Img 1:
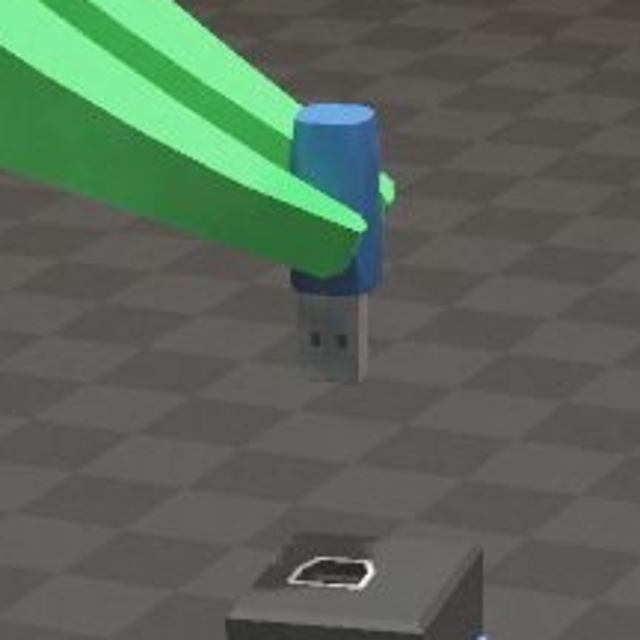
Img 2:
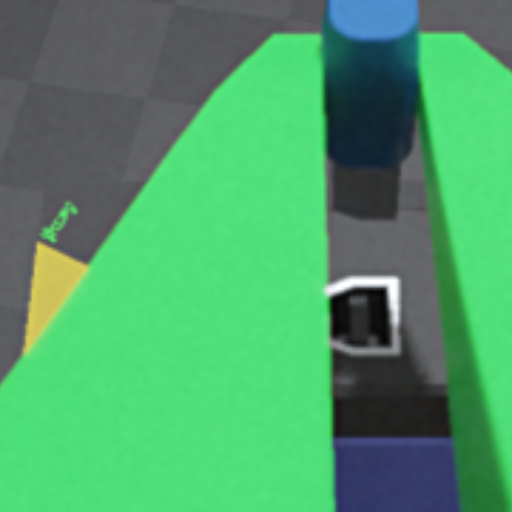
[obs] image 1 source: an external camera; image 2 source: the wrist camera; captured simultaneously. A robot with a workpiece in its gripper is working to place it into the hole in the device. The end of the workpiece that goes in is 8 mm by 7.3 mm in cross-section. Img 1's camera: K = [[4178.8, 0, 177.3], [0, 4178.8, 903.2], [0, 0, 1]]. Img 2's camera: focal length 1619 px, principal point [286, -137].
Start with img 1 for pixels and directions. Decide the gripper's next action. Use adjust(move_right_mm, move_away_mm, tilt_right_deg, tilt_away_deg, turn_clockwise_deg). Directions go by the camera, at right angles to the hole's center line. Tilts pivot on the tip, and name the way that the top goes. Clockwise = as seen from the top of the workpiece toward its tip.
adjust(-1.1, 0.5, -1, 1, 0)
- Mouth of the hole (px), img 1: [334, 572]
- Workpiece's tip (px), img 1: [336, 373]
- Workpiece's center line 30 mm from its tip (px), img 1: [334, 147]
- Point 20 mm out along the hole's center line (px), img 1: [330, 429]
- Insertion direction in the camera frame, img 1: [0.04, 0.90, 0.43]
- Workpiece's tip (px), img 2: [363, 190]
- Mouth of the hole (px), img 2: [359, 316]
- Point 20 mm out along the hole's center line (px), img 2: [362, 234]
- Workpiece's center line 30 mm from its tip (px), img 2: [371, 27]
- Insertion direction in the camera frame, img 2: [0.02, 0.69, 0.73]
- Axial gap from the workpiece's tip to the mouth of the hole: 27.7 mm
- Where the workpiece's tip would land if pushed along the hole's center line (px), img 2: [360, 307]
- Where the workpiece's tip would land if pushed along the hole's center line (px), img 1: [342, 573]
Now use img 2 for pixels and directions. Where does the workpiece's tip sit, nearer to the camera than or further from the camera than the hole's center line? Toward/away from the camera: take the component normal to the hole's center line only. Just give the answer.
Further
